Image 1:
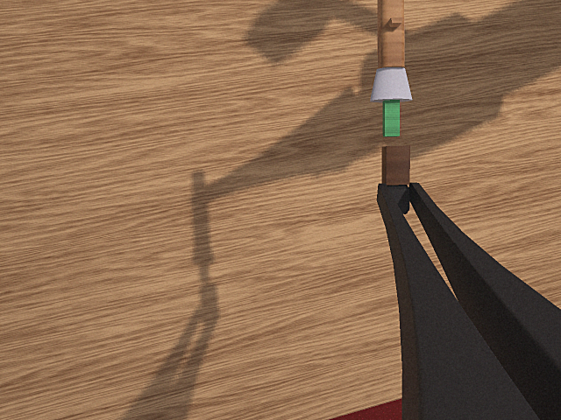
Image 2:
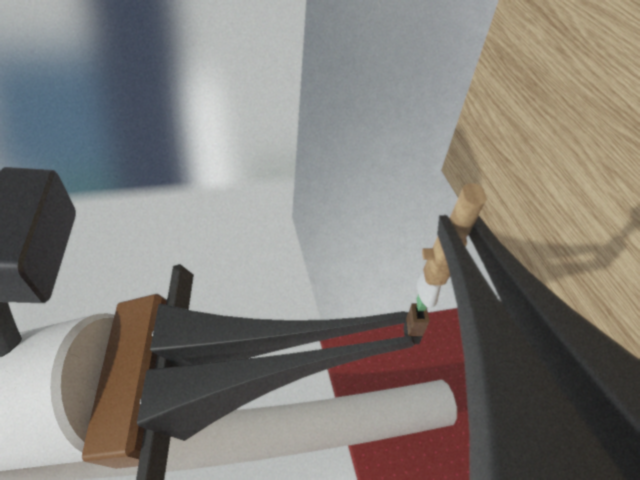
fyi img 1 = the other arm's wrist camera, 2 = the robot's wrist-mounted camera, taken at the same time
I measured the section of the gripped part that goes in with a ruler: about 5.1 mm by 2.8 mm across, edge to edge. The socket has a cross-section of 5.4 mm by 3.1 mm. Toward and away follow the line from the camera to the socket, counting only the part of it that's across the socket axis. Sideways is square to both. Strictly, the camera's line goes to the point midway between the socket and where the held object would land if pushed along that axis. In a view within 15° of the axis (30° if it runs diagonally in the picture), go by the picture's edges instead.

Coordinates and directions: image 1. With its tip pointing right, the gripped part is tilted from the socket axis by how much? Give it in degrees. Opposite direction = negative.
0.6
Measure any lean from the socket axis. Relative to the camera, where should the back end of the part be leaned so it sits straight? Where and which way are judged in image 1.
Toward the camera
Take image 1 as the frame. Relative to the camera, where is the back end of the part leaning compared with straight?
Away from the camera
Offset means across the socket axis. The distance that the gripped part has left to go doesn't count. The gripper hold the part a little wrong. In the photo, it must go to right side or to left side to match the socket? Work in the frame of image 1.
Right side
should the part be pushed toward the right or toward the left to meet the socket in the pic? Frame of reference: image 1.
toward the right
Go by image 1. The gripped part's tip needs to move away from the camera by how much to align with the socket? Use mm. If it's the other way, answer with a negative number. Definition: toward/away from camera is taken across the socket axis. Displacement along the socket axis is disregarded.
0.7
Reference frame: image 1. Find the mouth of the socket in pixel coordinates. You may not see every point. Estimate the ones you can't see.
(395, 146)
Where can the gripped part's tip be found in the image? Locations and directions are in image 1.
(391, 136)
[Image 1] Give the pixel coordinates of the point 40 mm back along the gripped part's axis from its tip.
(390, 19)
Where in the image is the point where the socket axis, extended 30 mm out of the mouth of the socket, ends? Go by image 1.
(396, 58)
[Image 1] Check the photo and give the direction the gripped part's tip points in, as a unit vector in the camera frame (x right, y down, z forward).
[0.02, 1.00, 0.07]
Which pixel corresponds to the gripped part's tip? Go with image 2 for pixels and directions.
(420, 304)
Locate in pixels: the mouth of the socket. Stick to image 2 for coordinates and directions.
(420, 312)
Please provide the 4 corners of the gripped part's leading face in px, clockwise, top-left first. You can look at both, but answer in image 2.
(416, 299), (423, 298), (425, 310), (418, 310)
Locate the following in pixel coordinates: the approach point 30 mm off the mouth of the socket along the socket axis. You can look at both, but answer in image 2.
(434, 274)
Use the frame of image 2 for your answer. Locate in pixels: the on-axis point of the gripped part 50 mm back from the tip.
(455, 232)
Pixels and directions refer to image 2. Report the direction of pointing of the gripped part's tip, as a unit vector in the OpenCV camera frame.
[-0.05, 0.56, 0.83]
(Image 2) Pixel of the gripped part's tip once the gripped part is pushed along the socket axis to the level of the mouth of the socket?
(419, 308)
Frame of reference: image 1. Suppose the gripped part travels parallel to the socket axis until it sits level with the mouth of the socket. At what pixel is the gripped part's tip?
(391, 146)
